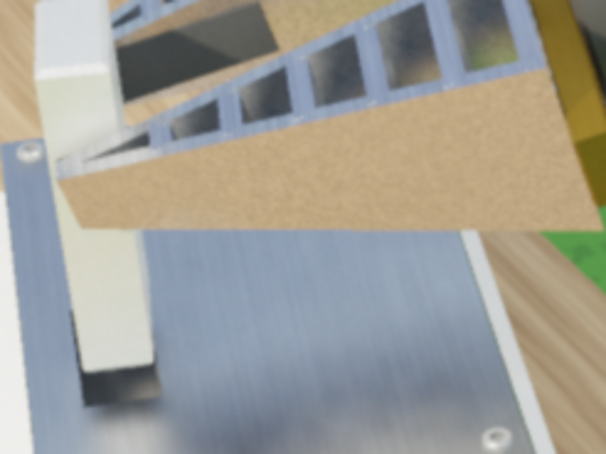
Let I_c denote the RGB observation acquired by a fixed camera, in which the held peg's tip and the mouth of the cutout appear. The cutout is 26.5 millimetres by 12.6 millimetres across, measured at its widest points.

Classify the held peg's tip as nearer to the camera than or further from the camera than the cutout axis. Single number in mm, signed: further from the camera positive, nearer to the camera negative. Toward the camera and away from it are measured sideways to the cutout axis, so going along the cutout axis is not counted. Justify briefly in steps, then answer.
Lower end at (117, 328), cutout at (115, 352)
Gap along the axis ≈ 4.2 mm
Pushed straight in, it lands at (120, 348)
Its miss has a component of 2.4 px further from the camera
Scale that way ≈ 3.69 px/mm
Offset = 2.4 / 3.69 = 0.7 mm
Answer: 0.7

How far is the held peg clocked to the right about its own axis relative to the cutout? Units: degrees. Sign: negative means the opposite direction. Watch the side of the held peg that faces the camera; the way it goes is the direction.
-4

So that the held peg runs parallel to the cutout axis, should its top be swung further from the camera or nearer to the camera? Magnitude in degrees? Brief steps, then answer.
If it were straight, the held peg would be seen about 53° from end-on
It's seen about 57° from end-on
Its top leans 57 - 53 = 4° further from the camera, so its lower end points nearer to the camera
Answer: nearer, 4°

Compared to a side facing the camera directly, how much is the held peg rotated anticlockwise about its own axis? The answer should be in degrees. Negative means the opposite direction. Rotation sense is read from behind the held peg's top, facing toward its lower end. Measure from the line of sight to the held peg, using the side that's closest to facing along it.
-4
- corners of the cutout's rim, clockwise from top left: (69, 310), (146, 299), (163, 395), (83, 408)
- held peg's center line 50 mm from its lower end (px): (75, 58)
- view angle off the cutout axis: 53°
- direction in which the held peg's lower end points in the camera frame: [0.01, 0.85, 0.53]
